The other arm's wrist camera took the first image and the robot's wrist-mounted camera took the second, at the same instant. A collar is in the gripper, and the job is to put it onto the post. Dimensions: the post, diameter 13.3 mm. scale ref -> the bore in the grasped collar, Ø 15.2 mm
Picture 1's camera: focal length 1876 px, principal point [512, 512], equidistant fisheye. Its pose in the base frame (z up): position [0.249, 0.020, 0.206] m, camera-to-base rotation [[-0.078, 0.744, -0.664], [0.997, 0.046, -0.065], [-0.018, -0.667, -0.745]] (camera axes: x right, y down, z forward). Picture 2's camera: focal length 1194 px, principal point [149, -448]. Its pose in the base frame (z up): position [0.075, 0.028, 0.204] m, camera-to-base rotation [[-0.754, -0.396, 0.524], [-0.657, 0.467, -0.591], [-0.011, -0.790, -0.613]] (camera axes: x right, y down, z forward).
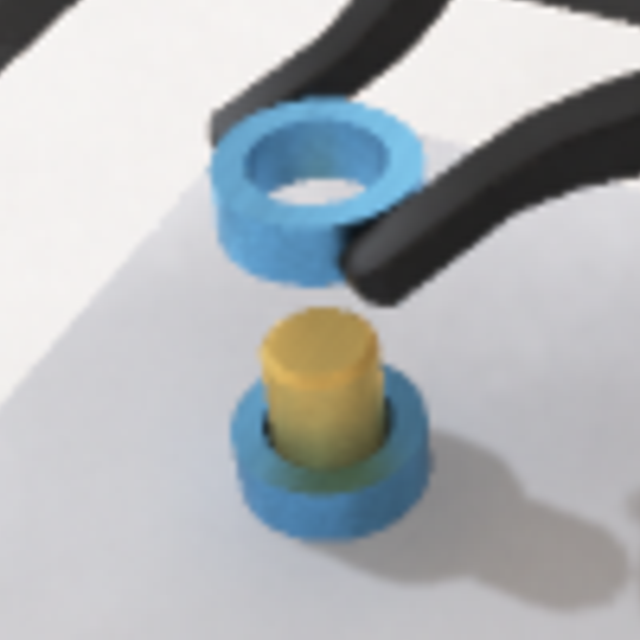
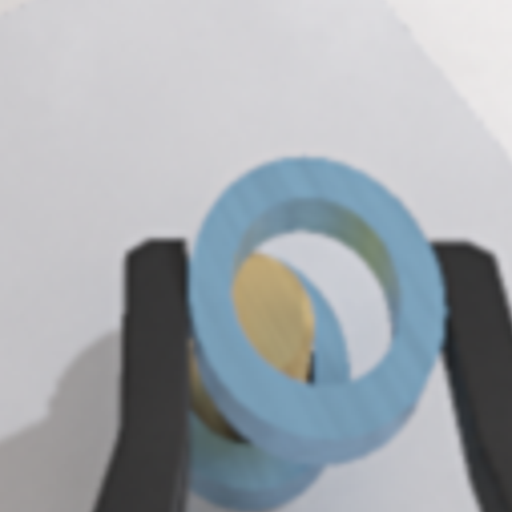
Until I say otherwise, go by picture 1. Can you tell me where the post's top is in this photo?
[318, 340]
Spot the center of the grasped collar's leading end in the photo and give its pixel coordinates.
[320, 221]
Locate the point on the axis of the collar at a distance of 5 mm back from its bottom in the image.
[318, 184]
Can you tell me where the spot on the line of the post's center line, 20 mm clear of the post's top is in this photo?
[301, 198]
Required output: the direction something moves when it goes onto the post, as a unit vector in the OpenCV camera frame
[0.02, 0.67, 0.75]
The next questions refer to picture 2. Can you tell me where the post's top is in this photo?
[250, 315]
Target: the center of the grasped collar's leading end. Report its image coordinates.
[309, 318]
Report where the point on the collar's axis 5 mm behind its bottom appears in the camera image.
[312, 299]
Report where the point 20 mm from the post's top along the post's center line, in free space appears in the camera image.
[259, 229]
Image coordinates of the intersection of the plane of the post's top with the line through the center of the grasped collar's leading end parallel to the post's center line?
[300, 365]
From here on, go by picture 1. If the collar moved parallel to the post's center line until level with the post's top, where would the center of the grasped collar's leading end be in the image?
[329, 301]
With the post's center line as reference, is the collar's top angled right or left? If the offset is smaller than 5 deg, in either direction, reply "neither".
neither
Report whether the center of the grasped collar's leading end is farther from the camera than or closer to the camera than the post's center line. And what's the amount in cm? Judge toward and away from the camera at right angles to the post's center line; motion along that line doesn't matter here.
Farther, 0.63 cm
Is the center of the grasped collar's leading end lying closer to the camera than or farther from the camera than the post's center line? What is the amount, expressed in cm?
Farther, 0.63 cm
